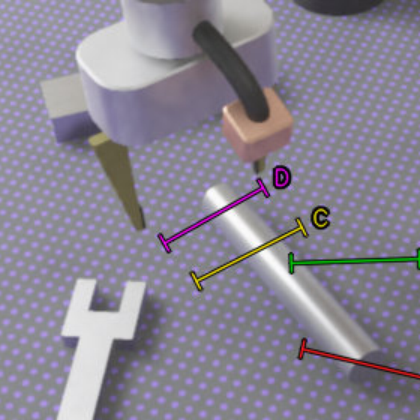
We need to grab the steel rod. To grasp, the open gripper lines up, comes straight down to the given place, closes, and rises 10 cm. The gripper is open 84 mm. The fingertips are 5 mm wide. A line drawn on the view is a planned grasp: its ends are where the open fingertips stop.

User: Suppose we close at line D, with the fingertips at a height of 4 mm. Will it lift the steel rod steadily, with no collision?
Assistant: No.
